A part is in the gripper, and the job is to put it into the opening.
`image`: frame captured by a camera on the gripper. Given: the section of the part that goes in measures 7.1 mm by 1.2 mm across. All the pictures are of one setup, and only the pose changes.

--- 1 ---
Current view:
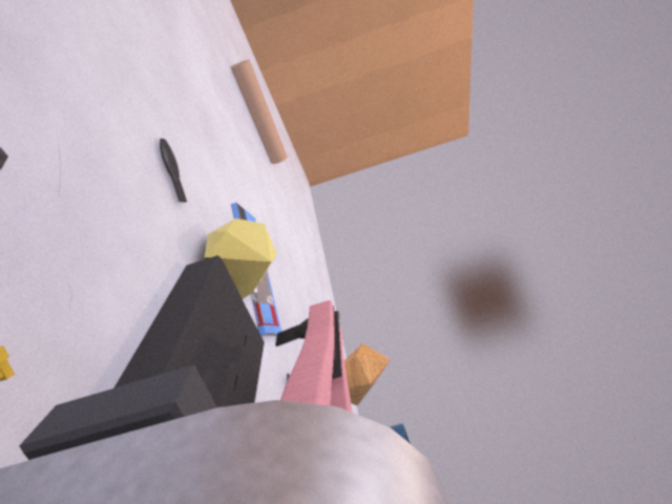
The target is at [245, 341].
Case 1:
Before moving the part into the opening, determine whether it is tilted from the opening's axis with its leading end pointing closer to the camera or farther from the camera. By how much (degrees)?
Farther, 17 degrees
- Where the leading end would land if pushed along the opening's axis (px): [246, 348]

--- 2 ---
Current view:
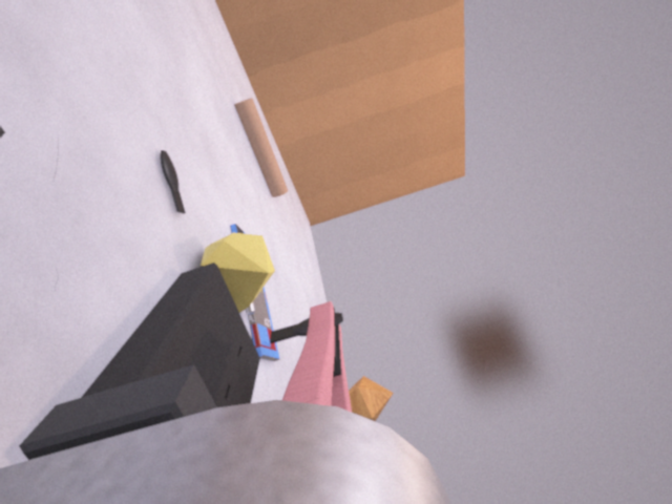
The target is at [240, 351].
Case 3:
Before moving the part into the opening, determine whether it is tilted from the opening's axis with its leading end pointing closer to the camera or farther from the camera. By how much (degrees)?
Farther, 2 degrees
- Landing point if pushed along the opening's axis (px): [237, 347]

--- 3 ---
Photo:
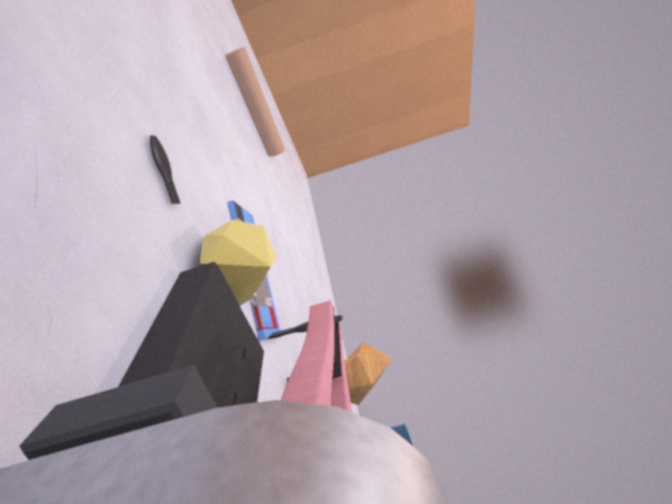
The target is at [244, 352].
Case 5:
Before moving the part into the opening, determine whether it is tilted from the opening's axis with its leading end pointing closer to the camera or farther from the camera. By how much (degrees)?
Farther, 3 degrees
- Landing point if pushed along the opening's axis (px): [244, 343]

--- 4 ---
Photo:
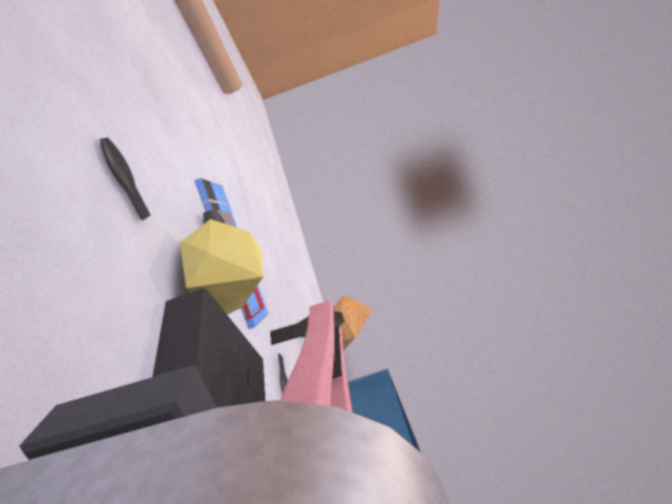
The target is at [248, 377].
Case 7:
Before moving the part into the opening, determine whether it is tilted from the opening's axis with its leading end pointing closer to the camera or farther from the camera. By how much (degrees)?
Closer, 3 degrees
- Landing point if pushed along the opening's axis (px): [244, 347]
